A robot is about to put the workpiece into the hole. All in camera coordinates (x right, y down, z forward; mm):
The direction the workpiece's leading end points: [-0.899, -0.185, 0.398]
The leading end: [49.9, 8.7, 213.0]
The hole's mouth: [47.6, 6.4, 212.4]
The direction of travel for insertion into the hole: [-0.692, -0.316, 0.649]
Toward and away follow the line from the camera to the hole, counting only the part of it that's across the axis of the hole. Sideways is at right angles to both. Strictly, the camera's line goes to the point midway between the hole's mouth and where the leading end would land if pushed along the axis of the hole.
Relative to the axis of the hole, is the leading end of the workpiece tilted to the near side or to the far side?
near side
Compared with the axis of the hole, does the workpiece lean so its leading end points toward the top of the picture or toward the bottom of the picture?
down
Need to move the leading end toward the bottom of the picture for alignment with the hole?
no
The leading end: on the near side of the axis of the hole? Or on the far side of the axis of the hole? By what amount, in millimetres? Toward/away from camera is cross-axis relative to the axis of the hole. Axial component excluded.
far side, 2.4 mm
